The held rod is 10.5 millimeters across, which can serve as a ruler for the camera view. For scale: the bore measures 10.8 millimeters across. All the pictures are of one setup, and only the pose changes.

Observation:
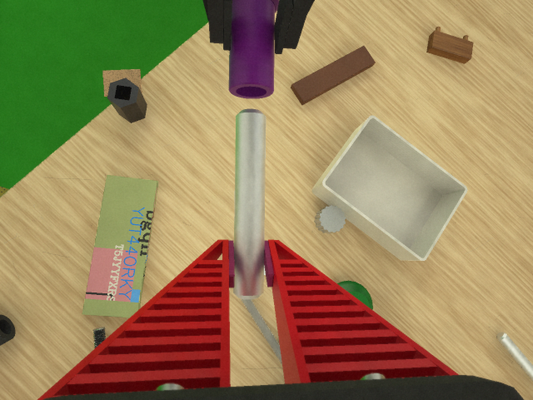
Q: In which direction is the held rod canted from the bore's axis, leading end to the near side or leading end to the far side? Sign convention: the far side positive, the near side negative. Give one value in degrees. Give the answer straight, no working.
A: 0
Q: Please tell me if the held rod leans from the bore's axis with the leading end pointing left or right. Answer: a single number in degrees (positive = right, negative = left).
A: 0
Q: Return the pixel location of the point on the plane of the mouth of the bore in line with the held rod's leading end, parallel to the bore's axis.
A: (251, 91)

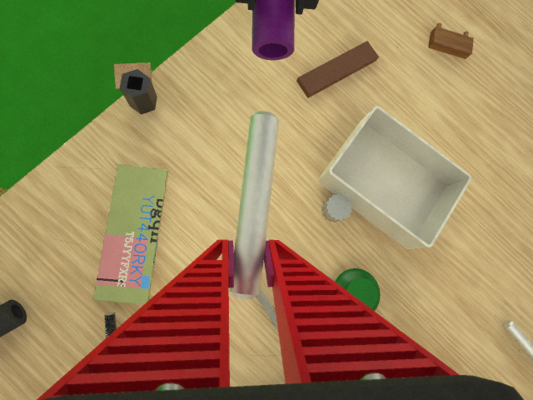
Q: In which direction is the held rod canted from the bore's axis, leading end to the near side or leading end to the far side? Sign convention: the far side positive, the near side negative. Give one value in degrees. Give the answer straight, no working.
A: 2
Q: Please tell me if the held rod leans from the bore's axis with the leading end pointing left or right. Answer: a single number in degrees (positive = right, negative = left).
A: 6
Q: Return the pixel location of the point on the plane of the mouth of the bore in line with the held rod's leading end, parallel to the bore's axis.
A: (266, 47)

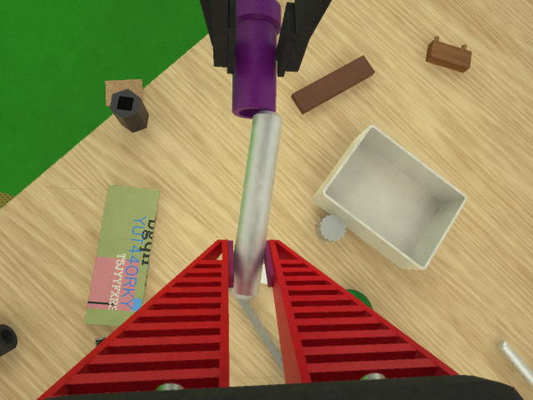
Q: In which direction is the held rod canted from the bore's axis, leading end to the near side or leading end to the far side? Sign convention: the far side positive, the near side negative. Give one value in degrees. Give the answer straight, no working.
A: 0
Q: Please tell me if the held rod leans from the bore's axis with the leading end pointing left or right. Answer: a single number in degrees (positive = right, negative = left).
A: 7
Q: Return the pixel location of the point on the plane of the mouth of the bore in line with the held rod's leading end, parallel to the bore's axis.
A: (268, 112)

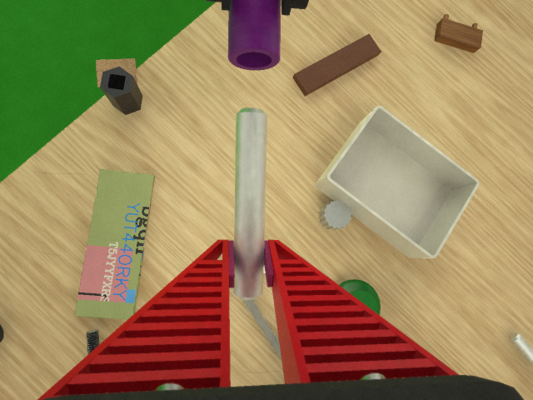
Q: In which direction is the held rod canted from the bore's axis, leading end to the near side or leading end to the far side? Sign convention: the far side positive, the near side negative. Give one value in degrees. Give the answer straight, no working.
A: -6
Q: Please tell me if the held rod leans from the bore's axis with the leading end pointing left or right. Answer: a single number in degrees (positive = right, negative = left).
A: 1
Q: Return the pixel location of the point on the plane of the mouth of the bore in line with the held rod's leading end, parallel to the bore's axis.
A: (252, 75)

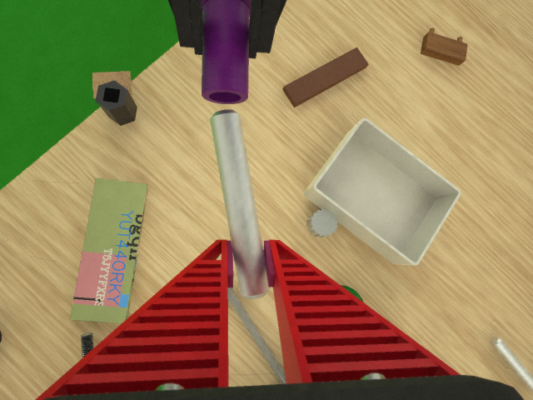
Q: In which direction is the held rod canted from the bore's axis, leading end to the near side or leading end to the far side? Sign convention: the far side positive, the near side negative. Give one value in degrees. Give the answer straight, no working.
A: -1
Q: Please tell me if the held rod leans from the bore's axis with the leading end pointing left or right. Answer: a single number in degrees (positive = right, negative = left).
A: -11
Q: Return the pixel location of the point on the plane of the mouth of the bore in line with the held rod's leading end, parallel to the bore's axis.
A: (224, 99)

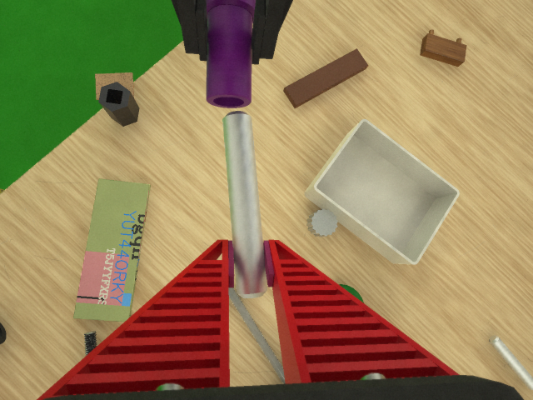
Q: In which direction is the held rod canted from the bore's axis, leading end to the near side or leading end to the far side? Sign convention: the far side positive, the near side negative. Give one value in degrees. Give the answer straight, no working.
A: 5
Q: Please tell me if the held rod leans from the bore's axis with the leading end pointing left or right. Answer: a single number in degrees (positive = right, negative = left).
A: -6
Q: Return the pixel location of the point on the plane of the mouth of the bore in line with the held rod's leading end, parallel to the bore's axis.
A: (236, 105)

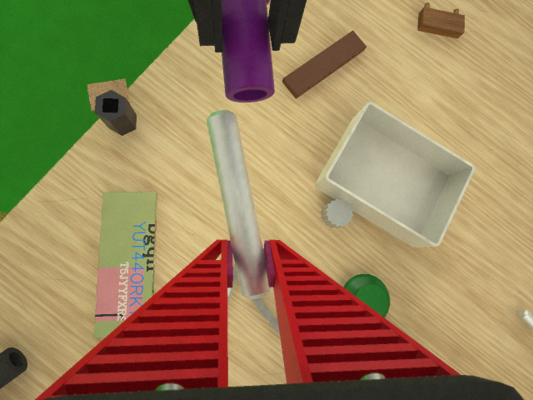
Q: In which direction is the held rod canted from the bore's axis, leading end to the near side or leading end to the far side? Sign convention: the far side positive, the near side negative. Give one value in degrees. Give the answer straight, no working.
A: -1
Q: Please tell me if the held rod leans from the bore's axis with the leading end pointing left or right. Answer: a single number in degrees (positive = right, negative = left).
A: -6
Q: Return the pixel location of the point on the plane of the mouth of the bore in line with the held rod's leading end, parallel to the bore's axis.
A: (219, 106)

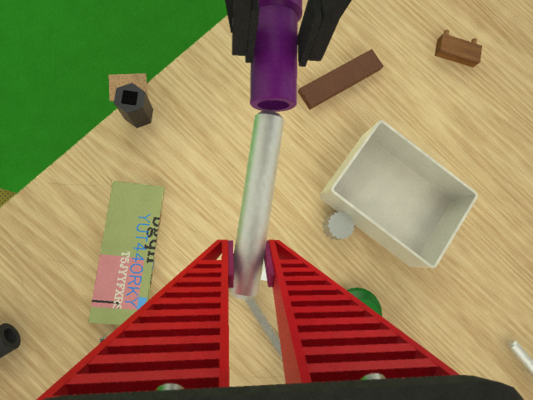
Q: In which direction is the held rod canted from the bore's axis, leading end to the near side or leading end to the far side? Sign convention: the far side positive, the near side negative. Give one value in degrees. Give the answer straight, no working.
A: 1
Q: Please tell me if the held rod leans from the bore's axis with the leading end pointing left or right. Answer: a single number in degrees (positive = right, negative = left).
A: 8
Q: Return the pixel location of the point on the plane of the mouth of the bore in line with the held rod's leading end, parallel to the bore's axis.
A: (270, 109)
